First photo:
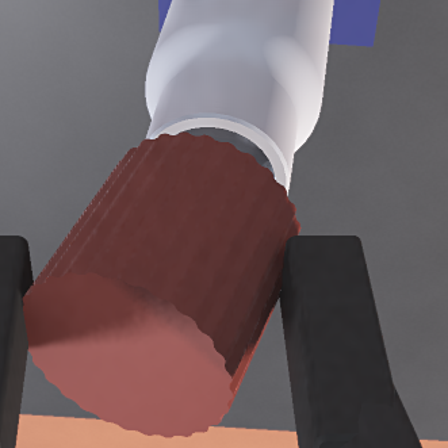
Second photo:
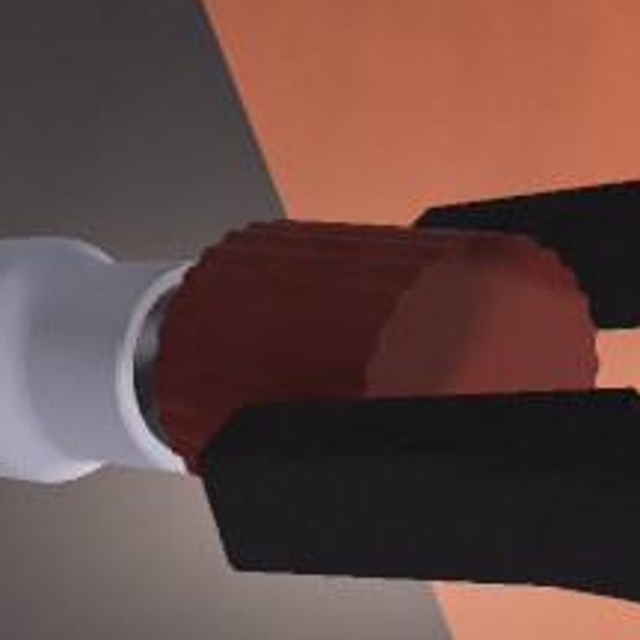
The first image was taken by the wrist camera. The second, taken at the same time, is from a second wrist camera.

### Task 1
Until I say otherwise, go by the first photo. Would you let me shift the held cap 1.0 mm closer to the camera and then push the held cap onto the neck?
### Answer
No. That move goes the wrong way. Tilt the held cap's tail end 11° right, pivoting on its leading end. Shift the held cap 1.0 mm farther from the camera. Then guide it straight on.
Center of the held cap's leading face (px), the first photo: (203, 218)
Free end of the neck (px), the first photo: (212, 179)
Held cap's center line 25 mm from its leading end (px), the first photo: (128, 350)
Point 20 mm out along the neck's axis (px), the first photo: (189, 277)
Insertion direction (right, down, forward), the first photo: [0.19, -0.73, 0.66]
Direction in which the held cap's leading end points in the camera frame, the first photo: [0.38, -0.69, 0.62]
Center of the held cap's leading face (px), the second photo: (266, 360)
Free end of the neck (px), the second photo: (194, 367)
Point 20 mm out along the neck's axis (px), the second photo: (359, 375)
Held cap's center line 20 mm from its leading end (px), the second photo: (422, 390)
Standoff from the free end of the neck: 9.6 mm
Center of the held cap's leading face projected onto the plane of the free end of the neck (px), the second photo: (192, 357)
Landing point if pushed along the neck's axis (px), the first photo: (213, 174)
